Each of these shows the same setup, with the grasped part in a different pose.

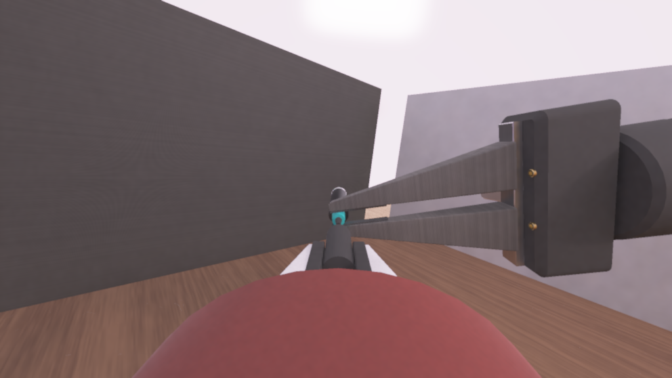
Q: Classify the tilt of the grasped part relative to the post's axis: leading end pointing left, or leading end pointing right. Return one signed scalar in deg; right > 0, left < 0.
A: 0
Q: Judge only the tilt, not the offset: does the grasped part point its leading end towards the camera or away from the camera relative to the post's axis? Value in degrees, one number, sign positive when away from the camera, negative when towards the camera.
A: 0
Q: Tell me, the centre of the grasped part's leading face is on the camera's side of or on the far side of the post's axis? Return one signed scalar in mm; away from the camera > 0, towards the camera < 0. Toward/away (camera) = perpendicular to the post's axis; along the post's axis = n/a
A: -0.2
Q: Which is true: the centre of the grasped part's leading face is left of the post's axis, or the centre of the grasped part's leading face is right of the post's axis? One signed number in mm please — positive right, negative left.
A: +0.3
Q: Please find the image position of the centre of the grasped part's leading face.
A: (338, 235)
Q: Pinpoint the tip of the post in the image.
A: (338, 224)
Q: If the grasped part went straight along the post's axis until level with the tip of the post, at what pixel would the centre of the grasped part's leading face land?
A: (338, 224)
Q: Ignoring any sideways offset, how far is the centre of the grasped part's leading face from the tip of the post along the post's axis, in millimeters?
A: 18.8 mm

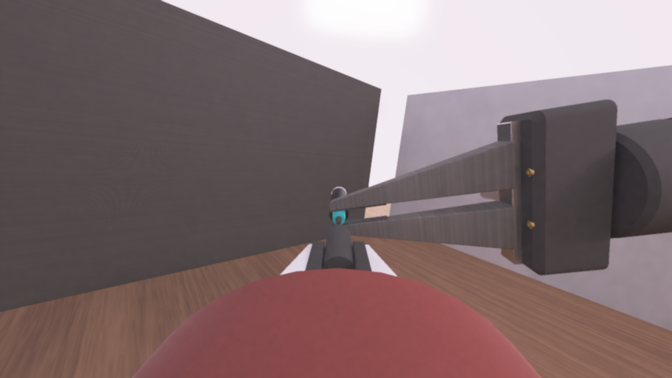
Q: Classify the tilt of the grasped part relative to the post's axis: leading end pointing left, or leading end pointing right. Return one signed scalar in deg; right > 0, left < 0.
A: 0
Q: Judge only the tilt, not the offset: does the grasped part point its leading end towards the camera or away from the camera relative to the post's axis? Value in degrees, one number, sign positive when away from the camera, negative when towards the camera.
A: 0
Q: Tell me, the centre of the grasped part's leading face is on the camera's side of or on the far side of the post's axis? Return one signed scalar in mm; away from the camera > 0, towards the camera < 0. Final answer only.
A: 0.0
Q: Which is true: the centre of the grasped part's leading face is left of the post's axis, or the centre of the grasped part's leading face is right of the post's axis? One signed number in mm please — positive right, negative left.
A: 0.0
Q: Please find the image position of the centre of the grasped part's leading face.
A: (338, 235)
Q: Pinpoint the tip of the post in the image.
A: (338, 223)
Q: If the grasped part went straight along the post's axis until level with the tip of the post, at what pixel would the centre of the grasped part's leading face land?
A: (338, 223)
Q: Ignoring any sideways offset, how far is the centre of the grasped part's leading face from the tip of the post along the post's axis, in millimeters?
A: 20.6 mm

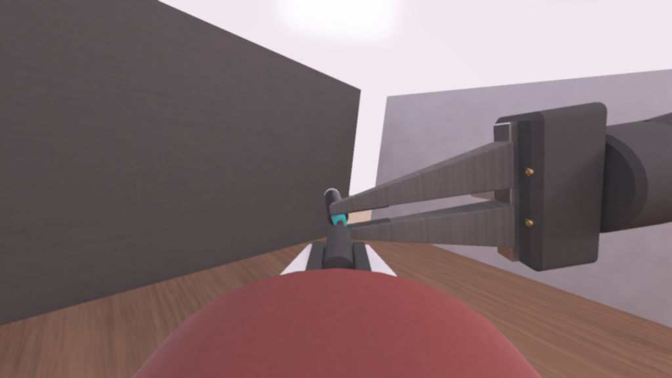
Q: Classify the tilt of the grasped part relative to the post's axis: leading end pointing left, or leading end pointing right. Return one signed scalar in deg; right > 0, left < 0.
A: +5
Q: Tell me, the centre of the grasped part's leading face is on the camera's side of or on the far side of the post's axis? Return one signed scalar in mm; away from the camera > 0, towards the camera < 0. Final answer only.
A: -1.0
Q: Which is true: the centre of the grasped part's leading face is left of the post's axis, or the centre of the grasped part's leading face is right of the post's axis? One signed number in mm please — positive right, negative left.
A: -3.0
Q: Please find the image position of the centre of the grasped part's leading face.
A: (338, 235)
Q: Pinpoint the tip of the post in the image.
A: (341, 228)
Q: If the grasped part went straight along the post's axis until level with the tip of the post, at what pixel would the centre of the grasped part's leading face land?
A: (336, 228)
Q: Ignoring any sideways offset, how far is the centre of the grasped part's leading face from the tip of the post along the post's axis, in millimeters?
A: 12.2 mm

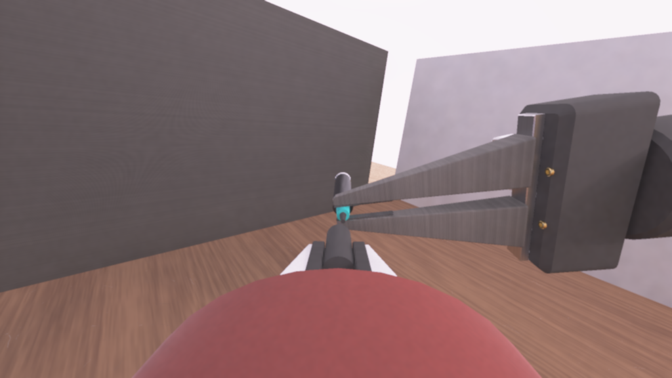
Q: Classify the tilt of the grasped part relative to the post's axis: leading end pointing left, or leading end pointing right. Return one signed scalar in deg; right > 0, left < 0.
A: -1
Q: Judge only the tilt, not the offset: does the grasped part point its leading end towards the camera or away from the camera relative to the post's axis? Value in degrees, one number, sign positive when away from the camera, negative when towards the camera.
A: +8
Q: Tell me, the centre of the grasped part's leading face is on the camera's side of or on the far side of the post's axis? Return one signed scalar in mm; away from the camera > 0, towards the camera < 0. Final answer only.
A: +0.3
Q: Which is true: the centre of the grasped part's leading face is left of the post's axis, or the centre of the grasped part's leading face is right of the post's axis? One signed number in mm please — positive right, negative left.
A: -2.6
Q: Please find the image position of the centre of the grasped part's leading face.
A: (338, 235)
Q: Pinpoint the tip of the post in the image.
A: (342, 221)
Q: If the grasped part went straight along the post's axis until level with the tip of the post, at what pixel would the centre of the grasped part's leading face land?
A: (339, 221)
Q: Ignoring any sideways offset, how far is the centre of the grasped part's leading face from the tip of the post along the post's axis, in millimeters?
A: 17.2 mm

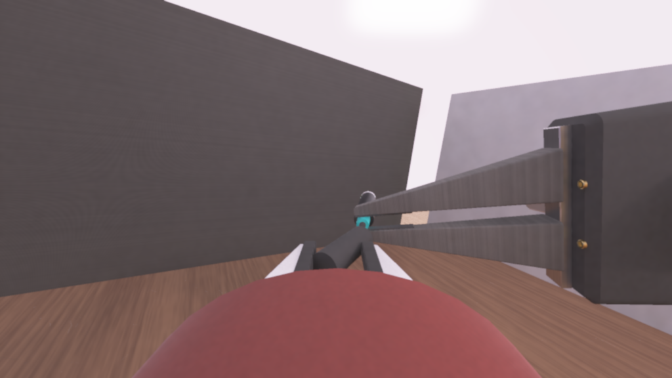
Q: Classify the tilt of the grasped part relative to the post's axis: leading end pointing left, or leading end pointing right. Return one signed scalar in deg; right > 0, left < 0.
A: +20
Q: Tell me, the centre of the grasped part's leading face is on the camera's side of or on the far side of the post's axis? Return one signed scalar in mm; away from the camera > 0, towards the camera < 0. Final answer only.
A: -4.1
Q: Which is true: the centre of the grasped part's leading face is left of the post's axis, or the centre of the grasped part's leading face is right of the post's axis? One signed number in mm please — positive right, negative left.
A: +1.0
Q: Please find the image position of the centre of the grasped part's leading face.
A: (361, 237)
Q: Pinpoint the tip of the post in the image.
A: (361, 229)
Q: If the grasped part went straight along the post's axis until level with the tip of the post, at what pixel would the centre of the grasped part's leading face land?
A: (364, 224)
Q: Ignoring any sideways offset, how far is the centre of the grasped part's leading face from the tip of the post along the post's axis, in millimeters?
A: 23.1 mm

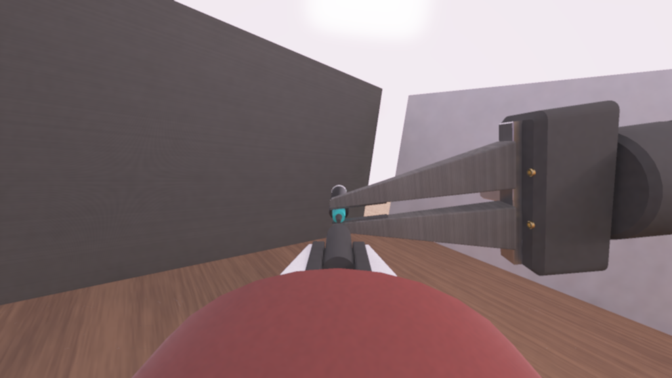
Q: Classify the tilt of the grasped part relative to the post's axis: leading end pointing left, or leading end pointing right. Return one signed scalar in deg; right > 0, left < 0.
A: 0
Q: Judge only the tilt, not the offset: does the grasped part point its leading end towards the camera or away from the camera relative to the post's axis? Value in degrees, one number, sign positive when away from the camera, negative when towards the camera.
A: 0
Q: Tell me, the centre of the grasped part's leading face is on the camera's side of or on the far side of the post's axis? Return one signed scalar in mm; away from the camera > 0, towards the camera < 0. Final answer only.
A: +1.6
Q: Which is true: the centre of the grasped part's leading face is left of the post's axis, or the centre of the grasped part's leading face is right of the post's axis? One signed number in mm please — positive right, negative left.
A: +0.1
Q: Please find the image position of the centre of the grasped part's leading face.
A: (338, 235)
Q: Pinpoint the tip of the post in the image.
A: (338, 221)
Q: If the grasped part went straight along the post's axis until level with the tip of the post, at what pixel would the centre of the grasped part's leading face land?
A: (338, 223)
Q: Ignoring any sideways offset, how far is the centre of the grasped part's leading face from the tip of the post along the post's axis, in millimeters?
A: 20.5 mm
